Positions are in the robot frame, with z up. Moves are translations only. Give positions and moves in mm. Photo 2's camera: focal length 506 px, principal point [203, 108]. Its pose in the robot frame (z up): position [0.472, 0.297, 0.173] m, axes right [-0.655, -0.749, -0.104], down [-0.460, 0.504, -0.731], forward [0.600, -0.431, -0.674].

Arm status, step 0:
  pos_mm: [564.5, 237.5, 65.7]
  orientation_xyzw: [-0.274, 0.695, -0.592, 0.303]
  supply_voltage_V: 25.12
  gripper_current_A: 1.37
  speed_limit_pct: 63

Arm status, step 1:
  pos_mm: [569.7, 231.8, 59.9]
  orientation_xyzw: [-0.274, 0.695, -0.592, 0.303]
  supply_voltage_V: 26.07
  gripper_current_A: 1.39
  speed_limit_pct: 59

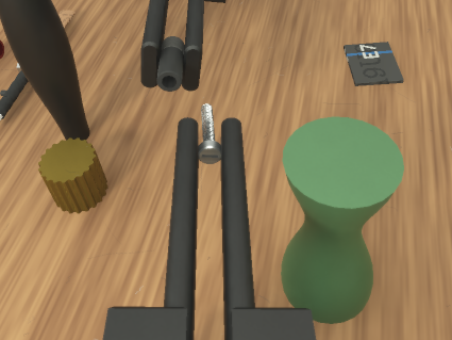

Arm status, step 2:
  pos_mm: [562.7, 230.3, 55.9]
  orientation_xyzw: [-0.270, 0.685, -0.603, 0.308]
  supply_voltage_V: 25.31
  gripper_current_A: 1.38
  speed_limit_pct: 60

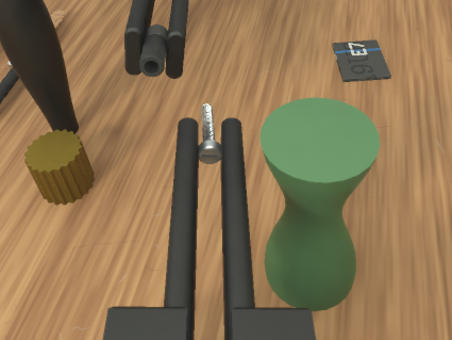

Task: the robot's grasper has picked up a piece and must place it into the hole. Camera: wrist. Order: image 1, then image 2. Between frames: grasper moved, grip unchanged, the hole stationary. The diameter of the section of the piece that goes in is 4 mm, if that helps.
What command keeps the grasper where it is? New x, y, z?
[562.7, 230.3, 55.9]
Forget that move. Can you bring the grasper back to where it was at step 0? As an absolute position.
[564.5, 237.5, 65.7]
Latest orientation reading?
[-0.270, 0.685, -0.603, 0.308]
